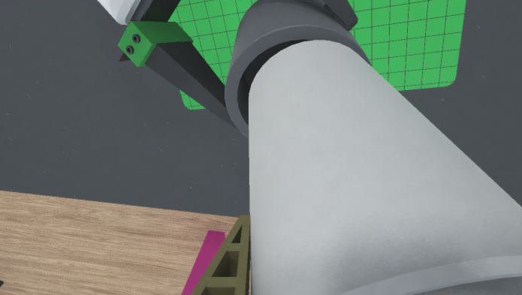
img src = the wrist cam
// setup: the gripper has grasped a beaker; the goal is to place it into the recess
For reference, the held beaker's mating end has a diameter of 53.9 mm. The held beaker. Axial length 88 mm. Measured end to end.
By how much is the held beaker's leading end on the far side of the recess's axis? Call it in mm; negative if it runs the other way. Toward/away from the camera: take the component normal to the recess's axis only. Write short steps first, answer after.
Tip at [309, 99], recess at [298, 99]
Gap along the axis ≈ 4.6 mm
Pushed straight in, it lands at [308, 94]
Its miss has a component of 3.1 px nearer to the camera
Scale that way ≈ 1.84 px/mm
Offset = 3.1 / 1.84 = 1.7 mm
Answer: -1.7
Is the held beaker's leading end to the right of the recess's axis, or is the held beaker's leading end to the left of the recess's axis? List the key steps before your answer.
Tip at [309, 99], recess at [298, 99]
Gap along the axis ≈ 4.6 mm
Pushed straight in, it lands at [308, 94]
Its miss has a component of 10.5 px to the right
Scale that way ≈ 2.22 px/mm
Offset = 10.5 / 2.22 = 4.7 mm
Answer: right
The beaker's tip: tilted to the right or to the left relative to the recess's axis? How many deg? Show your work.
Tip at [309, 99]
50 mm back along its center line: [348, 190]
If it were straight, that would be at [331, 191]
The difference has a component of 16.6 px to the right
At about 3.45 px/mm, that's 16.6 / 3.45 = 4.8 mm
Its back end leans asin(4.8 / 50) = 6° that way, so its tip points to the left
Answer: left, 6°
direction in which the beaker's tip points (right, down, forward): [-0.10, -0.60, 0.79]
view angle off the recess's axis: 33°
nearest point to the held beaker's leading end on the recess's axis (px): [299, 104]
